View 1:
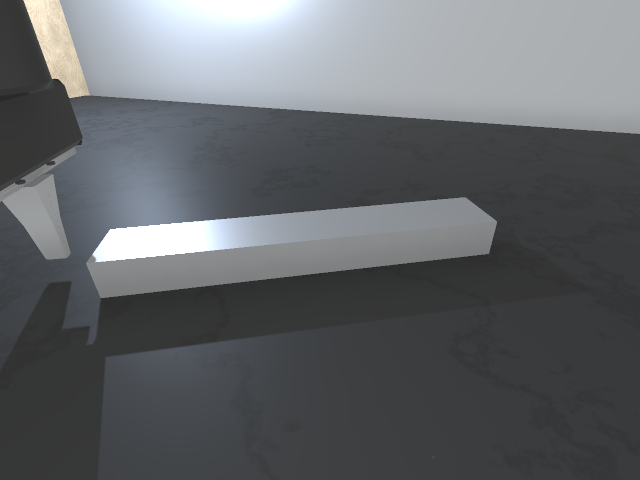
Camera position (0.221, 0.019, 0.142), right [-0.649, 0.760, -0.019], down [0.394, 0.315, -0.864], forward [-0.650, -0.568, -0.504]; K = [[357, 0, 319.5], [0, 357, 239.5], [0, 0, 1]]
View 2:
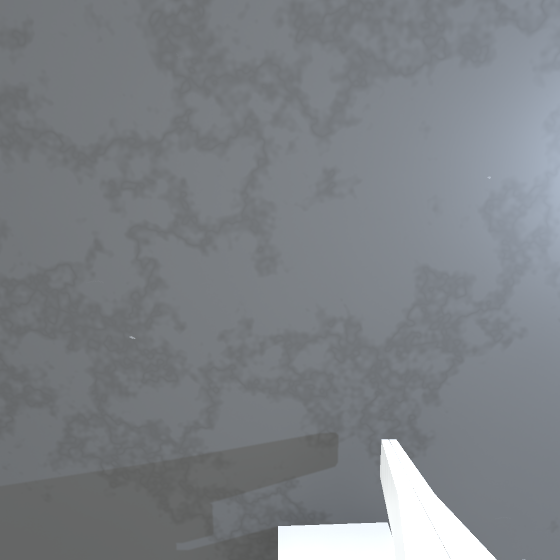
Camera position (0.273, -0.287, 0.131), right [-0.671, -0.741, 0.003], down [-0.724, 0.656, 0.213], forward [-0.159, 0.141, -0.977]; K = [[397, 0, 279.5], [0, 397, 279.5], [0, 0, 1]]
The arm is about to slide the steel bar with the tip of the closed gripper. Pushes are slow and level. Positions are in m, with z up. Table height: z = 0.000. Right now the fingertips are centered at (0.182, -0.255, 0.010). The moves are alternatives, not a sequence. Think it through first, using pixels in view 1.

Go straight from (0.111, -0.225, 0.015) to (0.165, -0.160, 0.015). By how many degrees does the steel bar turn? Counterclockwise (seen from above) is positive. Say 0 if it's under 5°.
Center of mass: (304, 241)
Path: (174, 225) to (147, 293)
Looking along the push, its line passes 0.095 m right of the center of mass.
Pushing on the right turns it counterclockwise.
Answer: 24

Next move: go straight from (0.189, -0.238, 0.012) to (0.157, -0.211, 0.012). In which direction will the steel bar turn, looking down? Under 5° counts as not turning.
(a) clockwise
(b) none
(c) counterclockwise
Center of mass: (304, 241)
Path: (55, 267) to (123, 260)
Looking along the push, its line passes 0.001 m left of the center of mass.
That leaves almost no lever to turn it.
Answer: b

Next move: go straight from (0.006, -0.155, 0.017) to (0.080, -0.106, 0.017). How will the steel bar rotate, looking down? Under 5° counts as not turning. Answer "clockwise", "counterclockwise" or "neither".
Center of mass: (304, 241)
Path: (331, 202) to (317, 260)
Looking along the push, its line passes 0.014 m left of the center of mass.
Pushing on the left turns it clockwise.
Answer: clockwise

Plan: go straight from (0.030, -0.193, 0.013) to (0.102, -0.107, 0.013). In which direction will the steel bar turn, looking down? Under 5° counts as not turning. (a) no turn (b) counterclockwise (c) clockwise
Center of mass: (304, 241)
Path: (280, 204) to (293, 281)
Looking along the push, its line passes 0.012 m right of the center of mass.
Pushing on the right turns it counterclockwise.
Answer: b

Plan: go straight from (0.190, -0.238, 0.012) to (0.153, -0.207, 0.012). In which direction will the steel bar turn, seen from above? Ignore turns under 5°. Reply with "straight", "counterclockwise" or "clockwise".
Center of mass: (304, 241)
Path: (53, 269) to (131, 261)
The line of the push goes through the center of mass.
That leaves almost no lever to turn it.
Answer: straight

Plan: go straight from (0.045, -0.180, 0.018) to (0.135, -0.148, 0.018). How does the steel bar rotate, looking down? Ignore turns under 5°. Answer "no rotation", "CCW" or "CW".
Center of mass: (304, 241)
Path: (277, 208) to (204, 274)
Looking along the push, its line passes 0.038 m right of the center of mass.
Pushing on the right turns it counterclockwise.
Answer: CCW
